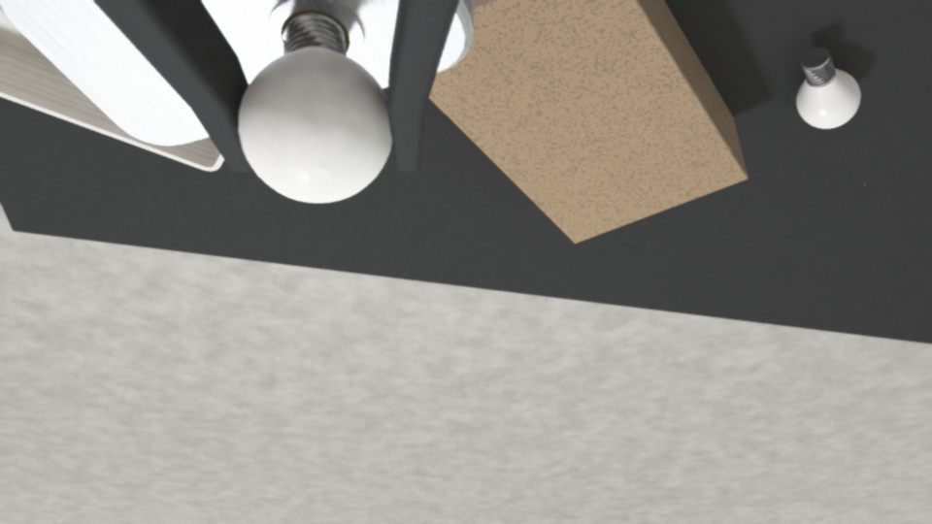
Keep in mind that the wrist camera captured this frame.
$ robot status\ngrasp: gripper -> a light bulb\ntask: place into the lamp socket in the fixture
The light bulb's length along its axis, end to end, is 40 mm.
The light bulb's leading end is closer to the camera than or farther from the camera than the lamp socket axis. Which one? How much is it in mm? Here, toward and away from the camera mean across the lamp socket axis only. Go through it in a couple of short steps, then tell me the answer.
Leading end at [314, 39], lamp socket at [315, 38]
Gap along the axis ≈ 1.3 mm
Pushed straight in, it lands at [315, 35]
Its miss has a component of 3.0 px closer to the camera
Scale that way ≈ 4.01 px/mm
Offset = 3.0 / 4.01 = 0.7 mm
=> 0.7 mm closer

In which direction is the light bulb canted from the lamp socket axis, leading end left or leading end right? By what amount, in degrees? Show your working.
Leading end at [314, 39]
30 mm back along its center line: [317, 137]
If it were straight, that would be at [293, 156]
The difference has a component of 20.4 px right
At about 6.09 px/mm, that's 20.4 / 6.09 = 3.3 mm
Its tail end leans asin(3.3 / 30) = 6° that way, so its leading end points left
=> 6 degrees left

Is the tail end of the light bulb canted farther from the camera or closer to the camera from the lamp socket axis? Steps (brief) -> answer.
Leading end at [314, 39]
30 mm back along its center line: [317, 137]
If it were straight, that would be at [293, 156]
The difference has a component of 20.1 px closer to the camera
At about 3.94 px/mm, that's 20.1 / 3.94 = 5.1 mm
Its tail end leans asin(5.1 / 30) = 10° that way, so its leading end points farther from the camera
=> closer
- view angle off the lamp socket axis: 41 degrees
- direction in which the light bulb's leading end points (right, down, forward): [-0.15, -0.74, 0.66]
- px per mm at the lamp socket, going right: 5.3
